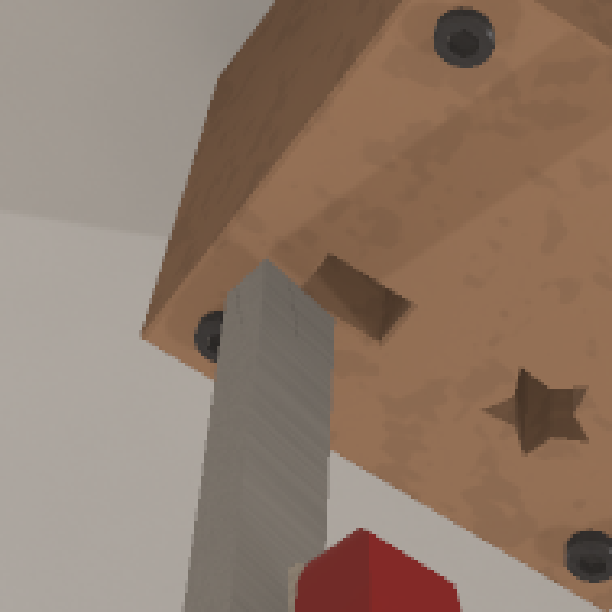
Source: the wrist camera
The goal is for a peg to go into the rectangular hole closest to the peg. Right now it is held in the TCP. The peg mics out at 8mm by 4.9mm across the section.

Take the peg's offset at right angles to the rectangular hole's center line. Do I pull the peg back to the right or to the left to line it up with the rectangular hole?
right
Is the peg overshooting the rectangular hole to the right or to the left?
left
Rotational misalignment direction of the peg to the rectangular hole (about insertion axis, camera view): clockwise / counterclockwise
clockwise
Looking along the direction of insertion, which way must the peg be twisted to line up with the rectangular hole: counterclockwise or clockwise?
counterclockwise
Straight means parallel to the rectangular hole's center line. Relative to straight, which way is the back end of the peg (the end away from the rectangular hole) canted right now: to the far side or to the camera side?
Camera side
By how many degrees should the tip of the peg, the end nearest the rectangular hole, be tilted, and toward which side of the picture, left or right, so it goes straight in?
4° to the right
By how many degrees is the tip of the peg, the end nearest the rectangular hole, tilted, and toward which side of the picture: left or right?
4° to the left
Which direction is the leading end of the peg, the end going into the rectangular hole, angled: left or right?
left
